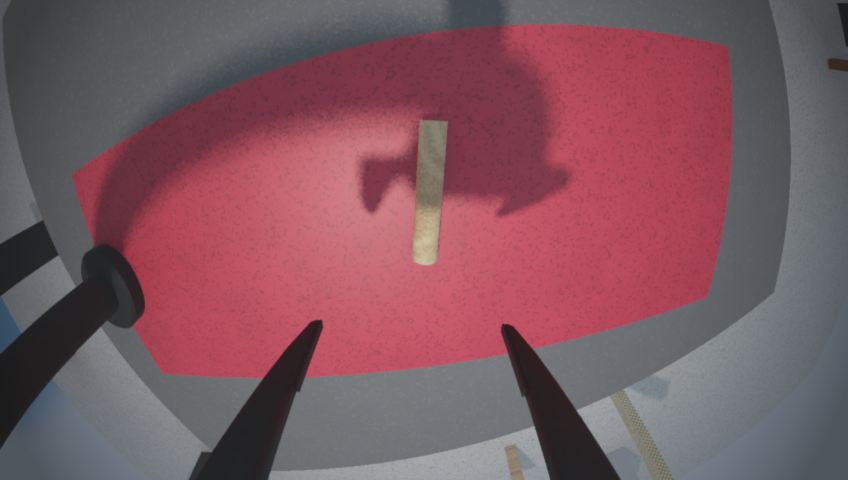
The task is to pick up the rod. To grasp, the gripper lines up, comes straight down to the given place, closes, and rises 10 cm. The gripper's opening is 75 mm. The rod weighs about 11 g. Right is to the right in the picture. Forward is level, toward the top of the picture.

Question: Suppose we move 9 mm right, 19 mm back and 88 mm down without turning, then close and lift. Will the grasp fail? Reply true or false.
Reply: true

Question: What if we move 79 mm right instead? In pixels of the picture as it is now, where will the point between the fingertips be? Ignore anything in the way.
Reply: [587, 318]

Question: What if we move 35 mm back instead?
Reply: [413, 384]
